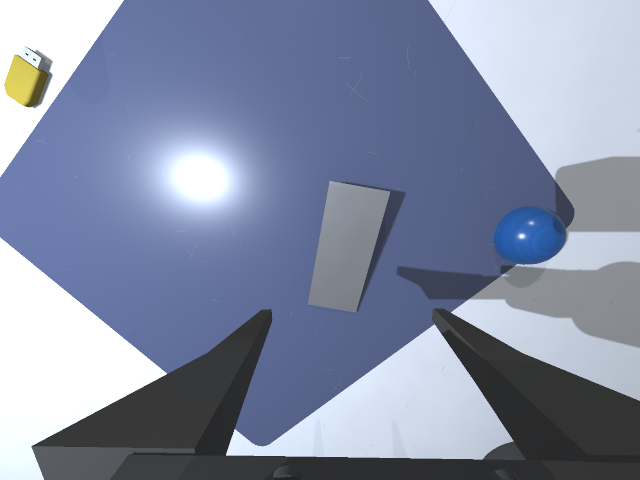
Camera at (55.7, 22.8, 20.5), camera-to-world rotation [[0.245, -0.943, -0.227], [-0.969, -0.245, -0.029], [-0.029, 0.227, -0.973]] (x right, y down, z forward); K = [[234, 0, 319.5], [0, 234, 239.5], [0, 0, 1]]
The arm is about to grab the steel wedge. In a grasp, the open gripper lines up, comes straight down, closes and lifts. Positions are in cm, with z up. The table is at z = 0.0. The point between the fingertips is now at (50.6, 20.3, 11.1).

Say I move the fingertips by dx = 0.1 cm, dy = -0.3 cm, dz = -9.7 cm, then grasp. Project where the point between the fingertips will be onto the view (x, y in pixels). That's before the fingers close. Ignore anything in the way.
(343, 252)

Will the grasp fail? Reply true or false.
true

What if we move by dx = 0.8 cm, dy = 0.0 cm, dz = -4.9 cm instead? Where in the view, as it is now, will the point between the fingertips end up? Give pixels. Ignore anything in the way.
(346, 262)

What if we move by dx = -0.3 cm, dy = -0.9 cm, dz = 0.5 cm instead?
(371, 330)

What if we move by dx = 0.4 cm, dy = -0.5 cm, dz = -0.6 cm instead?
(362, 303)

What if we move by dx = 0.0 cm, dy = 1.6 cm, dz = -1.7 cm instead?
(318, 289)

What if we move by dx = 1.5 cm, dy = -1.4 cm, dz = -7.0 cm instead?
(366, 248)

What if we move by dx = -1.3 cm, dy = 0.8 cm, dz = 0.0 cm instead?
(326, 335)

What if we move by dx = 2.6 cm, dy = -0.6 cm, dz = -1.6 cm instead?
(374, 253)

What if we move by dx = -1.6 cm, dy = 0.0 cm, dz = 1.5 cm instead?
(343, 370)
